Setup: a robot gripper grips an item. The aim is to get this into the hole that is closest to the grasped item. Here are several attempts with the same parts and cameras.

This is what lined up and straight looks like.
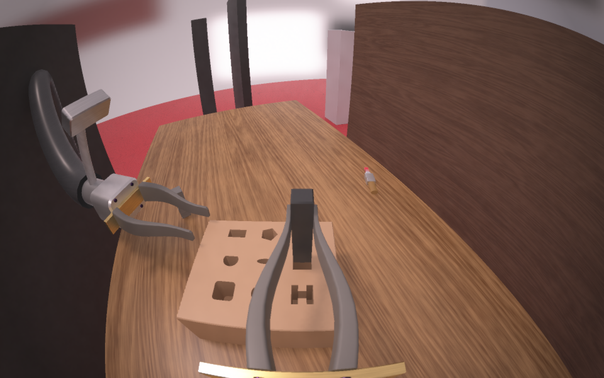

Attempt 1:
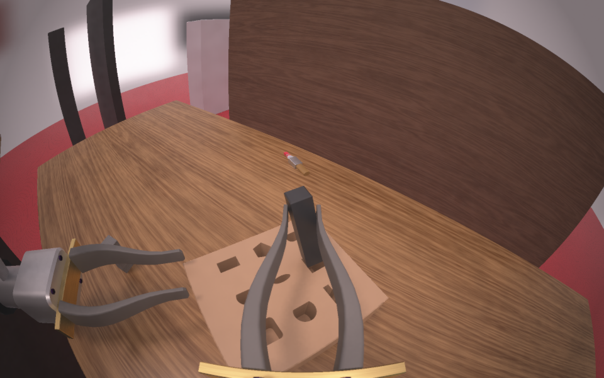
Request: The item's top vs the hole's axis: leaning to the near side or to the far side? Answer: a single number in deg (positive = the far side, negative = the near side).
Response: +2
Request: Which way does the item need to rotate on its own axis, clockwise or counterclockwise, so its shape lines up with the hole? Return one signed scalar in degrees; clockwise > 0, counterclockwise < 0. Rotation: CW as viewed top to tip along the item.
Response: -13
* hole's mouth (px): (314, 261)

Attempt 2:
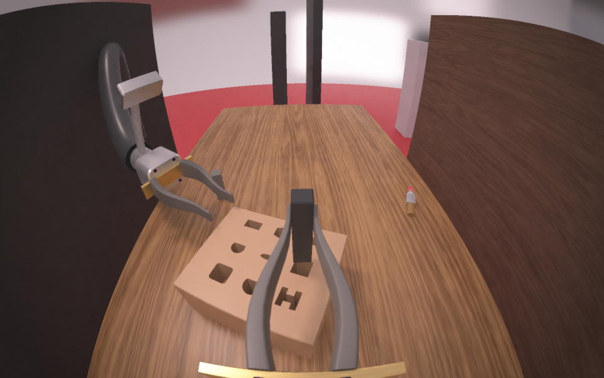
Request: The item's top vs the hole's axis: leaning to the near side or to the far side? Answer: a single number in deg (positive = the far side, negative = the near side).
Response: 0
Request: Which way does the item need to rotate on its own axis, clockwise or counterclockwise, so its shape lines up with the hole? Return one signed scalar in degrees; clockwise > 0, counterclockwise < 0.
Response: +20
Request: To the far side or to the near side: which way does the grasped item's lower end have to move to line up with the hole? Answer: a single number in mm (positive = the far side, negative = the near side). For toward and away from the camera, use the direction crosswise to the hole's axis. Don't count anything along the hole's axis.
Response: -4
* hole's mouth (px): (301, 267)

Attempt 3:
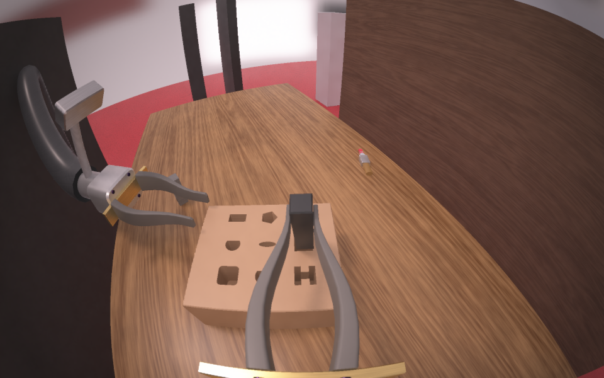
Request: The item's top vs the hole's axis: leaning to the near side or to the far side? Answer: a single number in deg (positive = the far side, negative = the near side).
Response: -13
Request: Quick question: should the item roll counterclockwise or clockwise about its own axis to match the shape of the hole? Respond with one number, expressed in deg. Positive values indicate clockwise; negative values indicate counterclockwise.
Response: -3
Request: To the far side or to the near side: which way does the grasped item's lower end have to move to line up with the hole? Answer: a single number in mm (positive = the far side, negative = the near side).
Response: 0
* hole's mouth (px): (303, 243)
